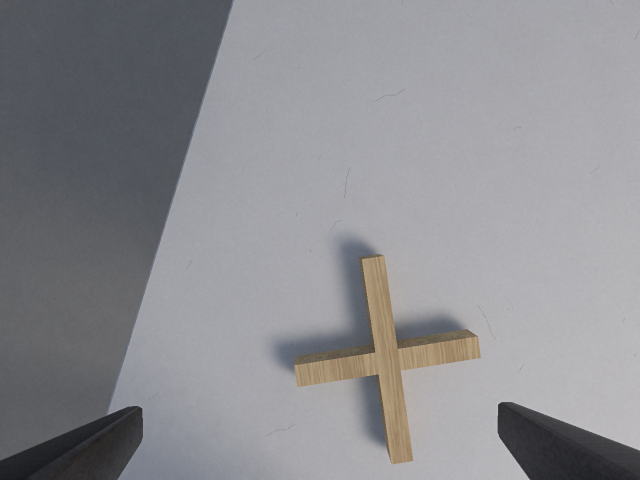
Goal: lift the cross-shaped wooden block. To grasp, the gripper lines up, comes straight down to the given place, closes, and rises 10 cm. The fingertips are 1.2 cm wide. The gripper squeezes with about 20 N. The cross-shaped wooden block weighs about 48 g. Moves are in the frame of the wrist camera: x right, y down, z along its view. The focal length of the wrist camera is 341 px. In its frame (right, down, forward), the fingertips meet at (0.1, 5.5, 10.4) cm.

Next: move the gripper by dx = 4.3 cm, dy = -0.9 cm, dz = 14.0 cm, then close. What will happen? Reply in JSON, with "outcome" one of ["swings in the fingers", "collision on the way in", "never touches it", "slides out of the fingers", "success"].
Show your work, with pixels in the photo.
Open fingertips: (305, 304) and (456, 303)
Their height above the table: 2.4 cm
Way in: clear.
Between the pads: nothing. They close 0.6 cm short of it.
Answer: {"outcome": "never touches it"}

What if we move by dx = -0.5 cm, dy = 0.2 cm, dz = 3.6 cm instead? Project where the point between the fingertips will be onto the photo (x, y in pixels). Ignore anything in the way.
(309, 379)

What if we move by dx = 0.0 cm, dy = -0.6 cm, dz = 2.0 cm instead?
(322, 376)

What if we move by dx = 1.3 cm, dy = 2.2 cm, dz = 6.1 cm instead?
(349, 398)

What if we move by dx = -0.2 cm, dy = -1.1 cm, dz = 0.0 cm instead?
(317, 385)
